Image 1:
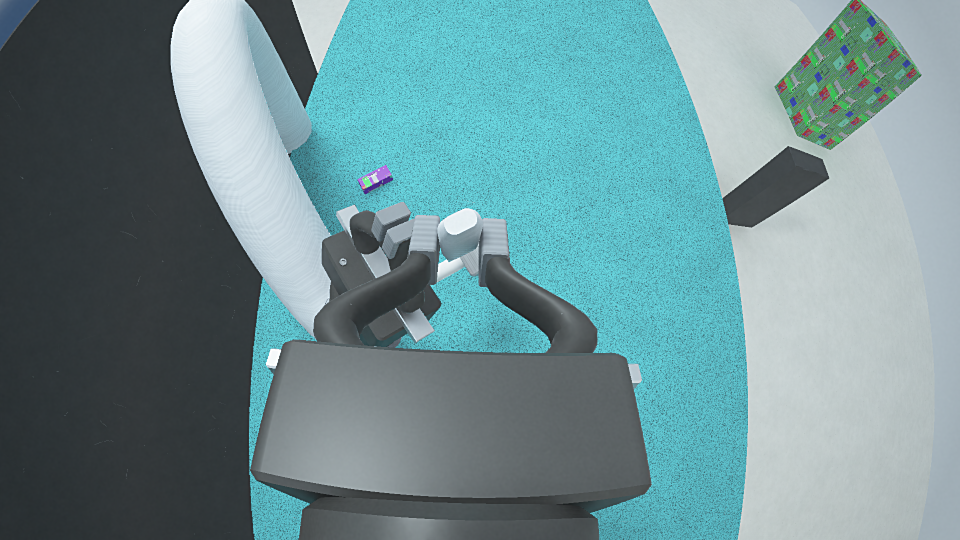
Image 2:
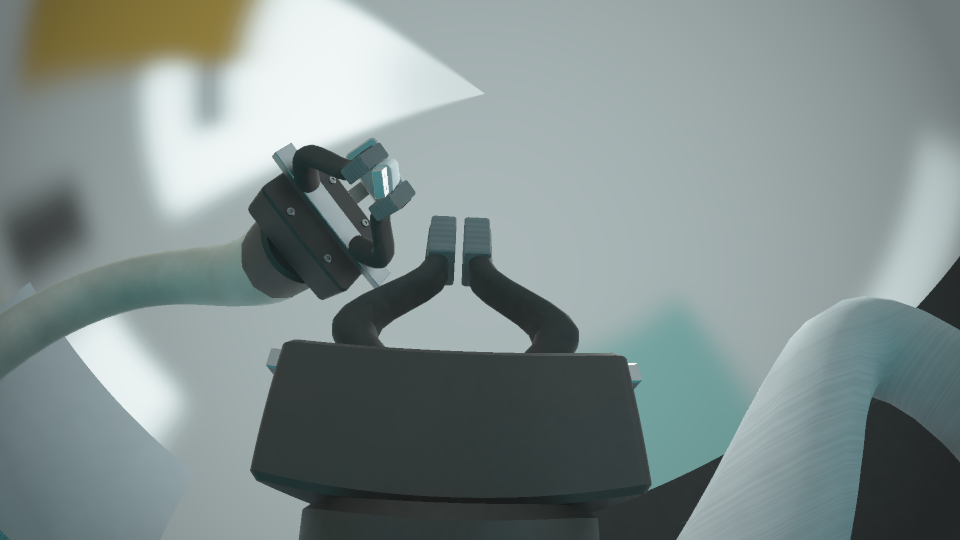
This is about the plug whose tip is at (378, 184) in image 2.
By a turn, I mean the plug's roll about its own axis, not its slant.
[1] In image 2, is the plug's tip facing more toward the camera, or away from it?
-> toward

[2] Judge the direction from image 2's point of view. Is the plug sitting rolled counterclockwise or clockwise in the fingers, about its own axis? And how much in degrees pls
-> clockwise, 30°

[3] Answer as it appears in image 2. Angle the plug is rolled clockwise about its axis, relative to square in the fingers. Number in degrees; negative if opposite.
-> 30

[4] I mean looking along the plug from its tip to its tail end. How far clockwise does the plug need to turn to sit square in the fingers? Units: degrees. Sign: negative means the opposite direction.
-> -30
